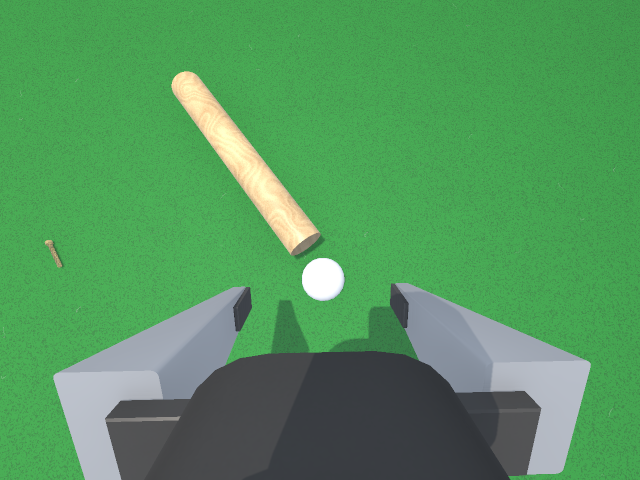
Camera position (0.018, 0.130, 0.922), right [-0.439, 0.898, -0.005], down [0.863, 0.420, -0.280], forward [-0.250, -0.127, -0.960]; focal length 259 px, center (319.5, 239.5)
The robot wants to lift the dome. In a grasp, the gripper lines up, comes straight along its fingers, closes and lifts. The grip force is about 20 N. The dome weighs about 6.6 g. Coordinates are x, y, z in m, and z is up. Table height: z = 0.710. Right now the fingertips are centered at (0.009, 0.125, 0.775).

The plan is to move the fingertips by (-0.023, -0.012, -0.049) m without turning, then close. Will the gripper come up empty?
Yes

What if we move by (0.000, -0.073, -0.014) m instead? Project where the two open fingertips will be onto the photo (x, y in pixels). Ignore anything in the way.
(157, 247) and (278, 244)

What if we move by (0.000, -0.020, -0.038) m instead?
(240, 288) and (349, 285)
